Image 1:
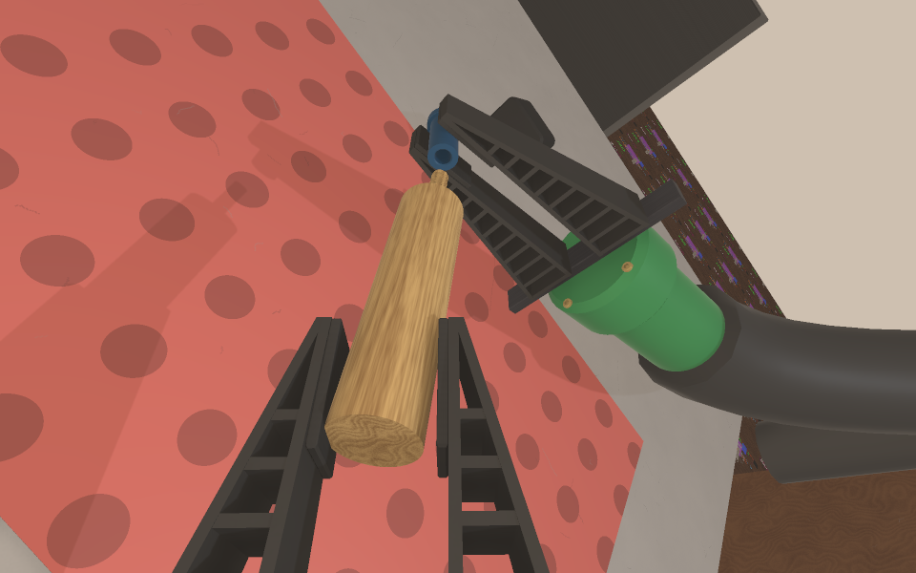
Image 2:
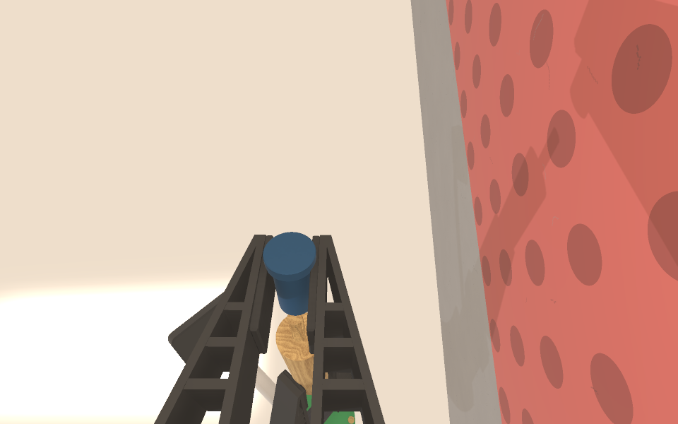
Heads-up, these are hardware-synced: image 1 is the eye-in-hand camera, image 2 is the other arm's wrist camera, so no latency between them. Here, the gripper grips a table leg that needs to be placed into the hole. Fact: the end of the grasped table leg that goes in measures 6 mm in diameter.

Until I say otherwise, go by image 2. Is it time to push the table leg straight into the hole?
Not yet. Swing the table leg's tail end 2° left and 6° closer to the camera, pivoting on its leading end. Shift the table leg 2 mm right and 3 mm closer to the camera. Then push it straight in.
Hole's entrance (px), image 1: (442, 157)
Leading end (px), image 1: (440, 176)
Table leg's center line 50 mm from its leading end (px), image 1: (416, 269)
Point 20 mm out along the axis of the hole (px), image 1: (441, 188)
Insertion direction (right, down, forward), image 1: [0.01, -0.73, 0.69]
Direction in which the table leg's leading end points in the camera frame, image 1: [0.10, -0.67, 0.73]
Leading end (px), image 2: (294, 317)
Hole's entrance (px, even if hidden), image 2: (296, 299)
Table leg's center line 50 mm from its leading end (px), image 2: (305, 353)
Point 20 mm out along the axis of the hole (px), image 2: (300, 326)
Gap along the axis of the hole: 18 mm
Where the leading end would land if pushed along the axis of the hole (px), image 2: (290, 292)
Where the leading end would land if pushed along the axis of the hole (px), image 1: (441, 149)

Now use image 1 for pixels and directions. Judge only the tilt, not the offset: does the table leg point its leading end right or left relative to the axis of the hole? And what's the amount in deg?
Right, 6°

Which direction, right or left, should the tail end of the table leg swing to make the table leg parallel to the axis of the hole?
Right

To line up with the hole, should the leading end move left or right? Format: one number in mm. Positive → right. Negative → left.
1

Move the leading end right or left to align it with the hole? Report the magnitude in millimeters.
Right, 1 mm
